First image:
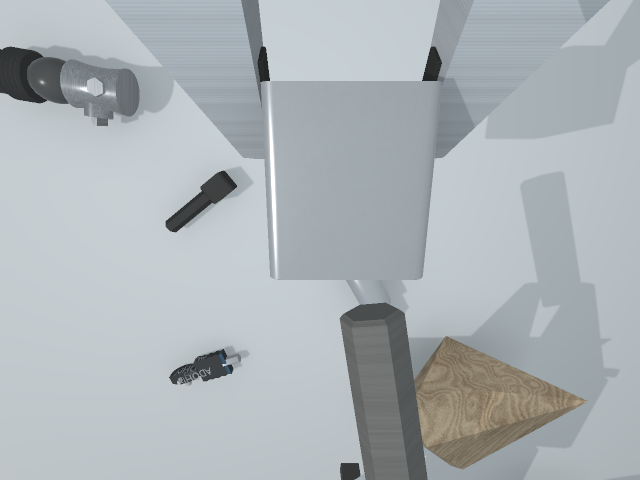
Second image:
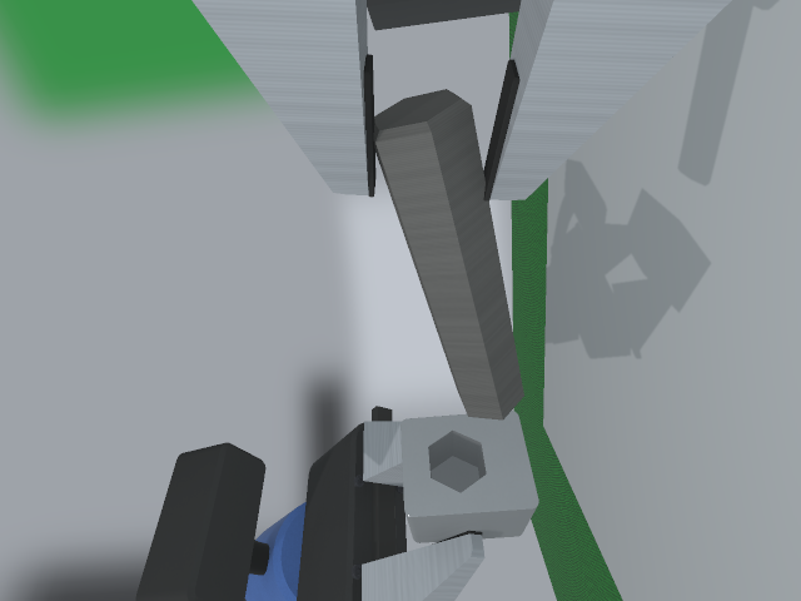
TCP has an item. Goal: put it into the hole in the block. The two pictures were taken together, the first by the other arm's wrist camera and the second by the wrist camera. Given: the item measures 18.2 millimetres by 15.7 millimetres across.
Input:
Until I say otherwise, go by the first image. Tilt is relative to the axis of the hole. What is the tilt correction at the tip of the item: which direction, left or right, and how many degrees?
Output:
Right, 11°

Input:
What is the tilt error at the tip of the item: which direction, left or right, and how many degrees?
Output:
Left, 11°

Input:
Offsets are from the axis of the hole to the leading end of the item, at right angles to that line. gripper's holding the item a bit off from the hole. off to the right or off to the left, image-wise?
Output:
to the right

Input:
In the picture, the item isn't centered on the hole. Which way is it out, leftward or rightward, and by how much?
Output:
Rightward, 7.6 mm

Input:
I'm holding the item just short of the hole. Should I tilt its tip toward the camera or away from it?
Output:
Toward the camera.

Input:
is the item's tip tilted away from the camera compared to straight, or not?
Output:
yes

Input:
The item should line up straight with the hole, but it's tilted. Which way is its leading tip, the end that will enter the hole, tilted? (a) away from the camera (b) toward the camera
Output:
a

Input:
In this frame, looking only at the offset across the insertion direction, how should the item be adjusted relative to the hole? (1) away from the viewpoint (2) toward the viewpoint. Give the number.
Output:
2
